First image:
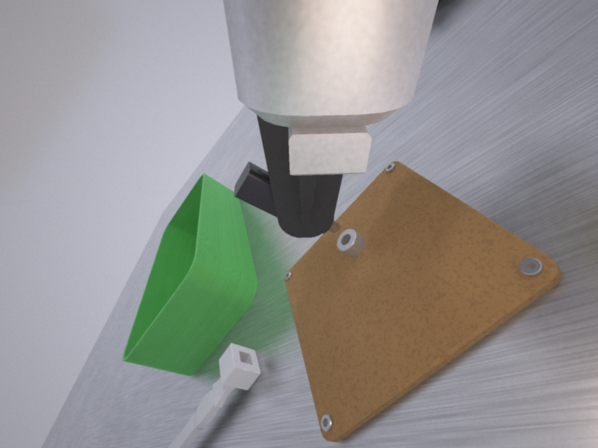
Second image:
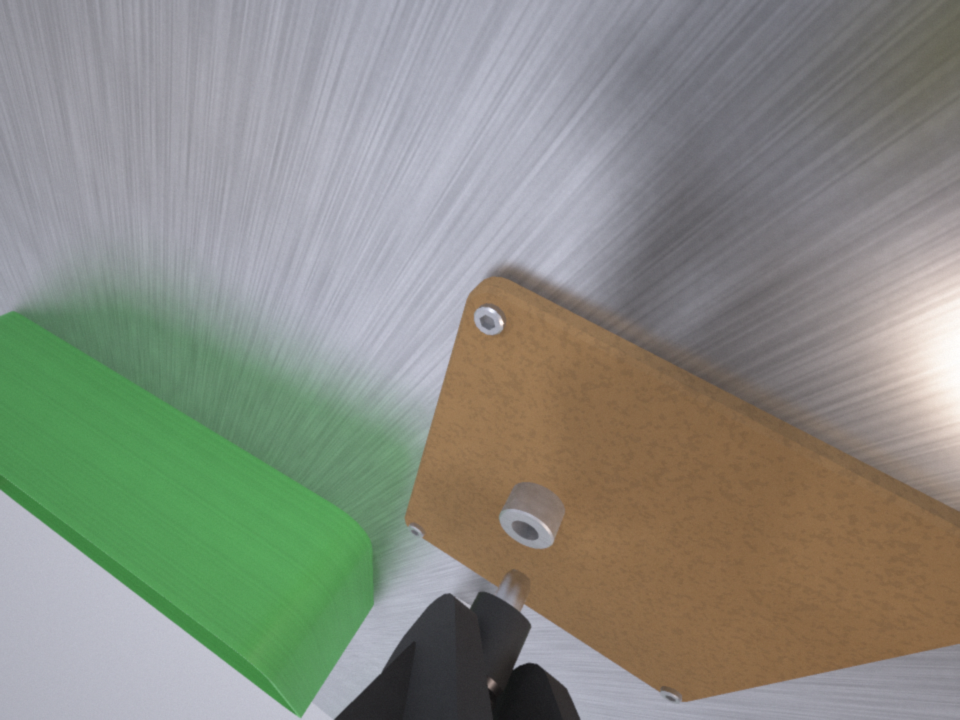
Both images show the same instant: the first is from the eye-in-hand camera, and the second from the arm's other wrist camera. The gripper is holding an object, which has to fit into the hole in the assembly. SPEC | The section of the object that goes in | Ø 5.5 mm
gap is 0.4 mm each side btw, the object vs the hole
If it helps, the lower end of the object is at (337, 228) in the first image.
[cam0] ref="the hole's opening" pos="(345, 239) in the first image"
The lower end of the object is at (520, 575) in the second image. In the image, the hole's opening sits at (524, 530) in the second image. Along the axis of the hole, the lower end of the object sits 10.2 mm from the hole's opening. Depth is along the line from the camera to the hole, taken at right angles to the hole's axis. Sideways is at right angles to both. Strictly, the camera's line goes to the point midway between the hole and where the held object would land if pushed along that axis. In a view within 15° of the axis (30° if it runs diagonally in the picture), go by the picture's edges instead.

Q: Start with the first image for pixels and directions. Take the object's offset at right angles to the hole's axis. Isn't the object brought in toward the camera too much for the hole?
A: Yes

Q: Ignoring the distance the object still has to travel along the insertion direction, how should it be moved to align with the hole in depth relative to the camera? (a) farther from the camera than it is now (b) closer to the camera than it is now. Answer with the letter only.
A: a
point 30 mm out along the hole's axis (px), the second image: (457, 679)
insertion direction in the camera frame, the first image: [0.74, 0.47, 0.47]

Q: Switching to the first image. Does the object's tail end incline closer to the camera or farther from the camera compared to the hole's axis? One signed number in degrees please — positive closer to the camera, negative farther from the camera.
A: -4

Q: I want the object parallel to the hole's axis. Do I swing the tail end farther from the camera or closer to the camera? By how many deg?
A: closer, 4 deg
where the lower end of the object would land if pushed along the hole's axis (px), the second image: (539, 531)
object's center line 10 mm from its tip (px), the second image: (495, 626)

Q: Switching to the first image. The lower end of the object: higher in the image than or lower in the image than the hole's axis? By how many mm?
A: higher, 2.1 mm

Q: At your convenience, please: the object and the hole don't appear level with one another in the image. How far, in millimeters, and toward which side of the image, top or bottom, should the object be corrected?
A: Toward the bottom, 2.1 mm
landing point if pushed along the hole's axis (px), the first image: (351, 238)

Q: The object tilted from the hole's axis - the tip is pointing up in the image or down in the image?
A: up
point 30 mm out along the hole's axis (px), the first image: (302, 210)
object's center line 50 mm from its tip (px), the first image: (243, 179)
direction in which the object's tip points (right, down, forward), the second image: [0.50, -0.63, 0.60]

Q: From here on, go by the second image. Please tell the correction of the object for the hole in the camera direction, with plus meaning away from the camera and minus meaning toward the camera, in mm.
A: +2.5 mm

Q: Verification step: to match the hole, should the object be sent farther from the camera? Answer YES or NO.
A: YES
